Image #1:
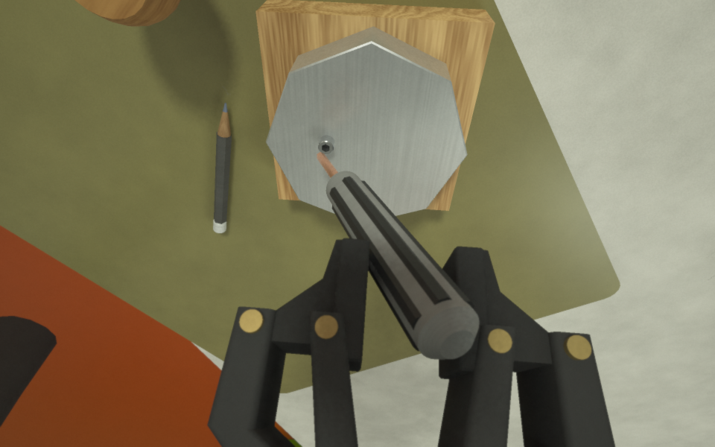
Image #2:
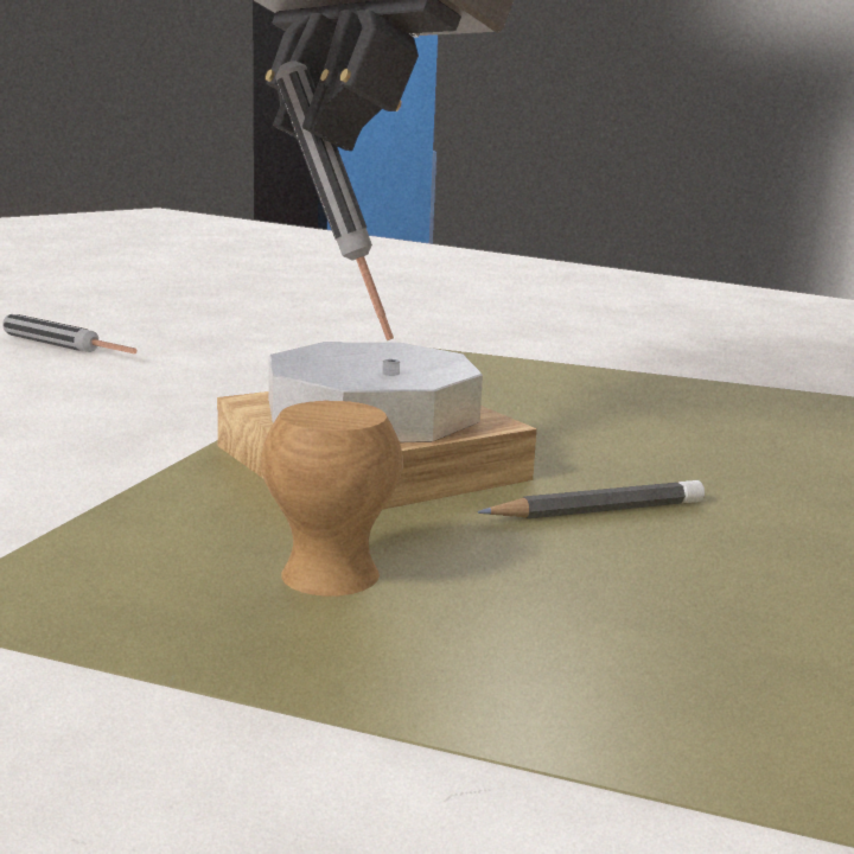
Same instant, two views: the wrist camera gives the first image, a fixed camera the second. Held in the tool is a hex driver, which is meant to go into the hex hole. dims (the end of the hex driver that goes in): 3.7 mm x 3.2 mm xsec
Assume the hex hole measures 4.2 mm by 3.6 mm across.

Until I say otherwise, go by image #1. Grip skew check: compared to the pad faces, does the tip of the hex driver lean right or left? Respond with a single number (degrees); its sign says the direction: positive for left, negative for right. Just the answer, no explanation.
20.5
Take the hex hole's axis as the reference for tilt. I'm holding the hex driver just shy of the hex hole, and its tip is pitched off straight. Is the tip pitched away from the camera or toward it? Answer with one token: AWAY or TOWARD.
AWAY
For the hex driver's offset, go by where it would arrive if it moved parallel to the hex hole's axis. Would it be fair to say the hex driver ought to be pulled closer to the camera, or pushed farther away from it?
pushed
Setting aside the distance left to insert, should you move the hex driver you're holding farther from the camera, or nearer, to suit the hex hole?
Farther
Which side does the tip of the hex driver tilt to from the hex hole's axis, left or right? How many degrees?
Left, 16.6 degrees
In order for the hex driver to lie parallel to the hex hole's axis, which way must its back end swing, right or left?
Left
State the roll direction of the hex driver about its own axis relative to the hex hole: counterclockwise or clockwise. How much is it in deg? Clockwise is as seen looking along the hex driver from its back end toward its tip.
Hard to tell from this view: probably between 7.0 degrees clockwise and 25.0 degrees counterclockwise. A closer look or another angle would help.
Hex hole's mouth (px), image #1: (325, 148)
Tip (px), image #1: (320, 155)
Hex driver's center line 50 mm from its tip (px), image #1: (354, 202)
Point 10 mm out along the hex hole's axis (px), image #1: (322, 160)
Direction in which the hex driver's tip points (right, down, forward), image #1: [-0.29, -0.45, 0.84]
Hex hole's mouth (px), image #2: (391, 360)
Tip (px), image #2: (390, 339)
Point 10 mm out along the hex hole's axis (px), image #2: (392, 336)
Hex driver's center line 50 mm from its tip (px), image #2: (346, 221)
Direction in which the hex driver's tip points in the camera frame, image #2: [0.35, 0.93, 0.11]
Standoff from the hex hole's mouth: 9 mm
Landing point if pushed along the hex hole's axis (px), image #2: (389, 361)
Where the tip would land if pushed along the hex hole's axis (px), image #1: (323, 145)
